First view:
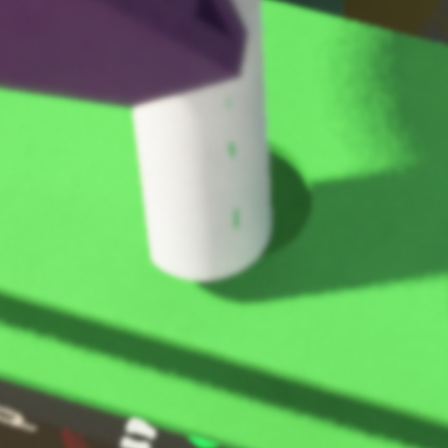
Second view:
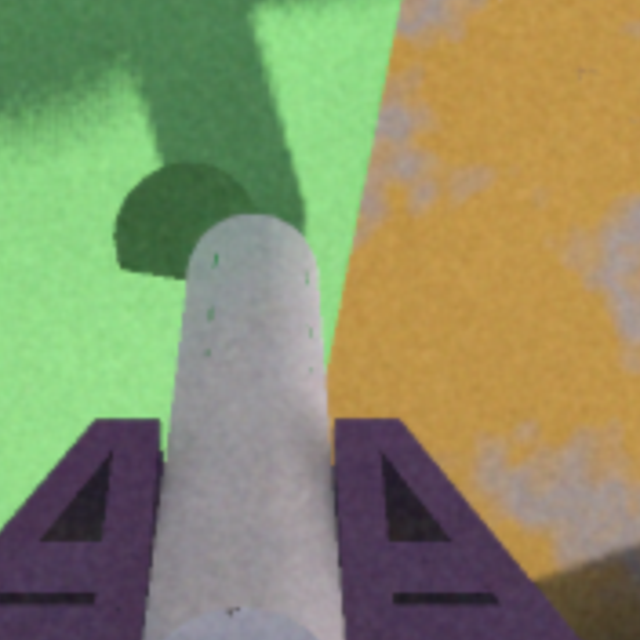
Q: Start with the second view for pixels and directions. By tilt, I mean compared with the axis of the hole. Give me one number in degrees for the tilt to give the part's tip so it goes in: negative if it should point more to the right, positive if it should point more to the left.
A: +7°
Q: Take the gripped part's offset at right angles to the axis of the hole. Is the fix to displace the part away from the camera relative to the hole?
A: No
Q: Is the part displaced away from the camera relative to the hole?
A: Yes
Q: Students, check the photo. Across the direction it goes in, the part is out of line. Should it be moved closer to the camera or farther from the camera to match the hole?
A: Closer
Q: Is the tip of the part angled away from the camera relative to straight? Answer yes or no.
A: no
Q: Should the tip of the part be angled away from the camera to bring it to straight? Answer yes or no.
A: yes
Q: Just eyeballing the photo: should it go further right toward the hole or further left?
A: It should go further left.
